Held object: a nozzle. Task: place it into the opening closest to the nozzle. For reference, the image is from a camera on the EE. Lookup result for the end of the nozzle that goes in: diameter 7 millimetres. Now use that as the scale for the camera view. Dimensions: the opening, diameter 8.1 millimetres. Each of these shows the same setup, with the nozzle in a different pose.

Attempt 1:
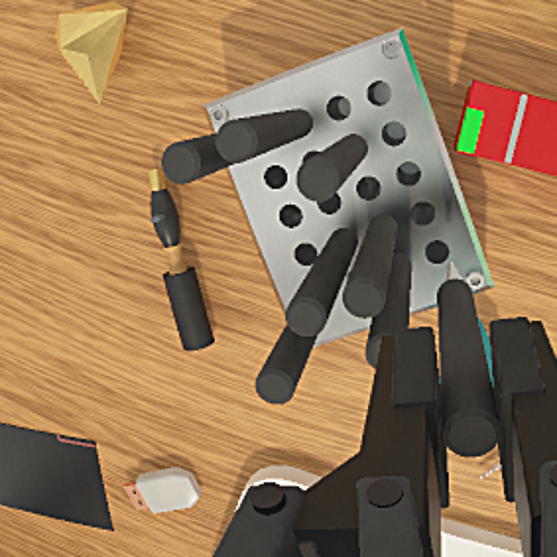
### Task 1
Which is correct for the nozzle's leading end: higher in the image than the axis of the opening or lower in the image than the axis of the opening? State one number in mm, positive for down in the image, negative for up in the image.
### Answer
0.8
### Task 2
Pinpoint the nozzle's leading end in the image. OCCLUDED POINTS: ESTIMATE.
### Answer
(450, 264)
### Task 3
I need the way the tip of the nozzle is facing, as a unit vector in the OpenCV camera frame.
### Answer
[0.02, -0.13, 0.99]

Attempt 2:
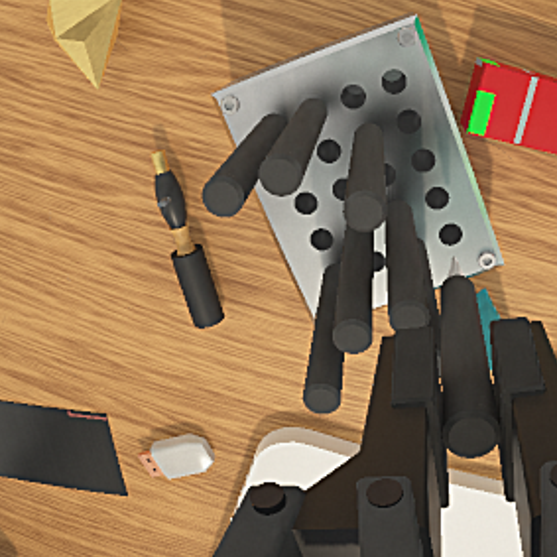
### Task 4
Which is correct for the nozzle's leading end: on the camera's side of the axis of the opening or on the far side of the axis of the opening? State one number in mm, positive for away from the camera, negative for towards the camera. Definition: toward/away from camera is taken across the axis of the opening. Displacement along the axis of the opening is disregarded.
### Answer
0.5
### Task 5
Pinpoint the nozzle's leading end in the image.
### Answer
(454, 259)
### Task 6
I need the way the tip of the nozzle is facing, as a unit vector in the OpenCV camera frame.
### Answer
[0.03, -0.14, 0.99]
